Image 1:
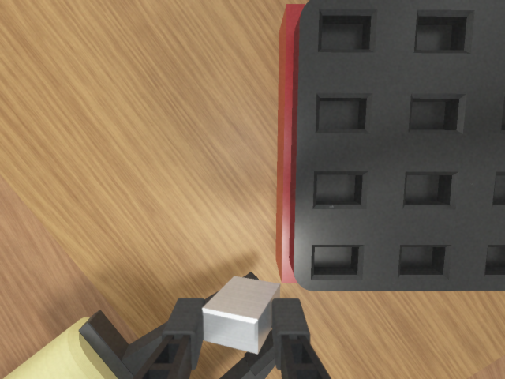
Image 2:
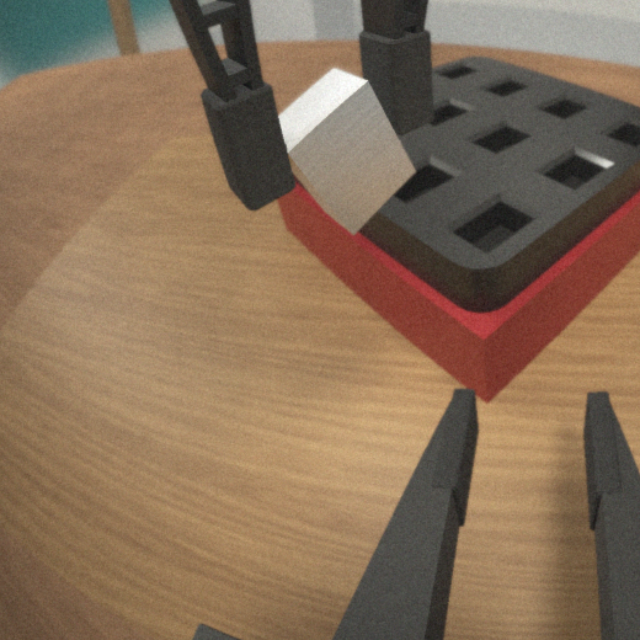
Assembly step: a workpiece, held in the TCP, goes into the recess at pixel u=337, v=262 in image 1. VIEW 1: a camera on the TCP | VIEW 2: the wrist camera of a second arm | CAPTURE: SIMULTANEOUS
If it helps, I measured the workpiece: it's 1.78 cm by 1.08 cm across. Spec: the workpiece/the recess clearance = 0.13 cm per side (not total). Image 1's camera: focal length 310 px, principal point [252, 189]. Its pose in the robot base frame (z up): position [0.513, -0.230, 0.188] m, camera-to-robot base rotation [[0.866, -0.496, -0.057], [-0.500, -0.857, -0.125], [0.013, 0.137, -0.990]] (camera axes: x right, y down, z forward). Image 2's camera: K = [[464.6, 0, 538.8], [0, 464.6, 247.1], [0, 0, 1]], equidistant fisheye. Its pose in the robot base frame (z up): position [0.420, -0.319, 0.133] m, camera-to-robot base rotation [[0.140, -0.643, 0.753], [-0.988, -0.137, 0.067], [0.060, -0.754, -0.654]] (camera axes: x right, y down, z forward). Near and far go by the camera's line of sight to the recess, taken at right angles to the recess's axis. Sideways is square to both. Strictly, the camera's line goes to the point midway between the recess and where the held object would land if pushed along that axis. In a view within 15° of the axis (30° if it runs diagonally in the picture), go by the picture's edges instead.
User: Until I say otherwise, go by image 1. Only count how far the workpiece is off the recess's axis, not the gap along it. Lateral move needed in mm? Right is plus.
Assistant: 35 mm

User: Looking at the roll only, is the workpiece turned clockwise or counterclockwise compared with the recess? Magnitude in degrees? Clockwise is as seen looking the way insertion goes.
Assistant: 0 degrees

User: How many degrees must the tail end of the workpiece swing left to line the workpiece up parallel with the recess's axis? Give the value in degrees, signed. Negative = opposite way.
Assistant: -20

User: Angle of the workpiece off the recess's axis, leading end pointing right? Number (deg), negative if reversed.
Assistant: 20
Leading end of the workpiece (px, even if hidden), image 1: [257, 292]
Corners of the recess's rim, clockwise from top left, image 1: [315, 248], [360, 248], [358, 276], [314, 276]
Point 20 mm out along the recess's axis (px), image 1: [351, 281]
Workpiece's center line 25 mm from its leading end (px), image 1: [228, 331]
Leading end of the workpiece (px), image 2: [371, 194]
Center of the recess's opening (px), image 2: [494, 220]
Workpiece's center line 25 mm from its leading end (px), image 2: [311, 105]
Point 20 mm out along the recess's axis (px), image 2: [494, 159]
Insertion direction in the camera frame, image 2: [-0.06, 0.75, 0.65]
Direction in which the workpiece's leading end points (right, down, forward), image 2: [0.15, 0.52, 0.84]
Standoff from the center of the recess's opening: 29 mm
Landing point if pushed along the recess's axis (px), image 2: [391, 291]
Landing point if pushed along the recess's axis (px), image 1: [255, 263]
